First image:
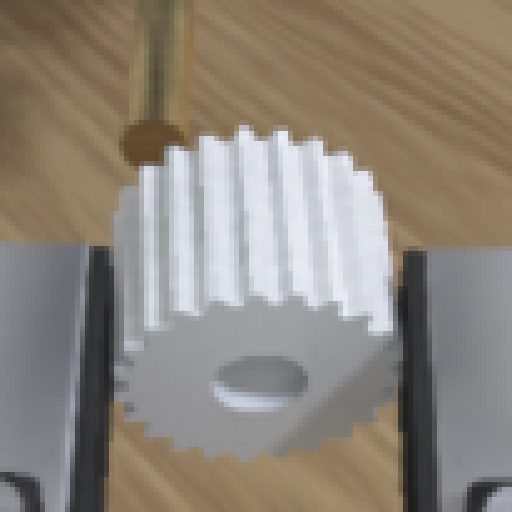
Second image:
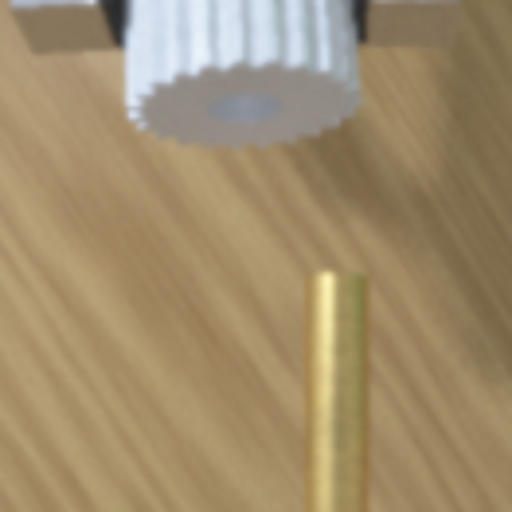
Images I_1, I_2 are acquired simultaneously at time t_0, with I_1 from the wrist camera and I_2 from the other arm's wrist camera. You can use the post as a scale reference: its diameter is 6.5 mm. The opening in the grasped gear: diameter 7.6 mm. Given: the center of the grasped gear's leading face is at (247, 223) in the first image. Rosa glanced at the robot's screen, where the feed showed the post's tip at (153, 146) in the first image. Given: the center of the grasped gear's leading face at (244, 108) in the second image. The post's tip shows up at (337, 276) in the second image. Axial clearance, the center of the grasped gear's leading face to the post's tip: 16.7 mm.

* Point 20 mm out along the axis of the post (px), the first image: (141, 288)
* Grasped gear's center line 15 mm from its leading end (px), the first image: (258, 367)
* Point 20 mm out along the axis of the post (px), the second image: (337, 86)
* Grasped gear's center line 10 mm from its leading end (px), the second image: (240, 20)
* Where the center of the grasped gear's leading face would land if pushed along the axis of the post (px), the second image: (244, 273)
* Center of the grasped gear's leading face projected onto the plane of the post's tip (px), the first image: (248, 108)
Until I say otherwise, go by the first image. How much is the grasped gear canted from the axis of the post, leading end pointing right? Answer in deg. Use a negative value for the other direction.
-4
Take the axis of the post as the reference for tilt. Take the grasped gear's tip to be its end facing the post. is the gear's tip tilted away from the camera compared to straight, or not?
no
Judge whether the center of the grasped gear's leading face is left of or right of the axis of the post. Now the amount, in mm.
Right, 8.9 mm
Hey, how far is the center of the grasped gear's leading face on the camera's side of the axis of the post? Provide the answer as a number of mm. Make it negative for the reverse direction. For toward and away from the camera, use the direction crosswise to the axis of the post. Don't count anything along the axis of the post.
5.0
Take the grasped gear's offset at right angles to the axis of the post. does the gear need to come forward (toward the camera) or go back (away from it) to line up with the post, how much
back, 5.0 mm
